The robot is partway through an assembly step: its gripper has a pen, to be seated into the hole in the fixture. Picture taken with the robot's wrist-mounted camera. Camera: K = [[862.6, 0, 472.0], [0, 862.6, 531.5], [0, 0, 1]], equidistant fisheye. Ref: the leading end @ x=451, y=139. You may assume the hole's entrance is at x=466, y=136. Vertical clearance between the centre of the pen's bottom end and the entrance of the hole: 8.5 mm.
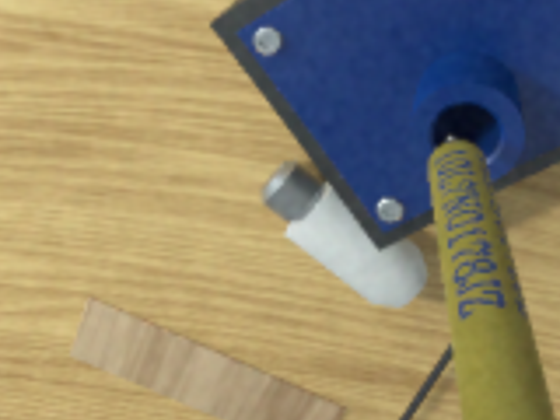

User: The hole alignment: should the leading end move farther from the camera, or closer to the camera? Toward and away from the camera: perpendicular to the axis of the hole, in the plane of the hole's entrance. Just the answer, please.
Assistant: Farther

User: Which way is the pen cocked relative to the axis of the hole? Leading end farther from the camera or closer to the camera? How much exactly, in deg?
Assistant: 0°

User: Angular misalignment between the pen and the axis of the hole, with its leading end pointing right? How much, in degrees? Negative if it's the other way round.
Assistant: -6

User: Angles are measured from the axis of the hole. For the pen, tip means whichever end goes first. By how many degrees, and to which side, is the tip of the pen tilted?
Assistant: 6° to the left

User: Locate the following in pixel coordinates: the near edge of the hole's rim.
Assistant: x=468, y=105

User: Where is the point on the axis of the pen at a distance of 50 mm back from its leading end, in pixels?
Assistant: x=477, y=262

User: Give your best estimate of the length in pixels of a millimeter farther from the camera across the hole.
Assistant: 4.4

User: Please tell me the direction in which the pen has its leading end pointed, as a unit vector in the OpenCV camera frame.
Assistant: [-0.10, -0.74, 0.66]

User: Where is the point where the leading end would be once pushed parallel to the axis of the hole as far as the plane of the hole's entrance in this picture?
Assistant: x=452, y=124

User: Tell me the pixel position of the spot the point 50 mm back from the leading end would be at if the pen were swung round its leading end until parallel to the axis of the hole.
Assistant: x=443, y=261
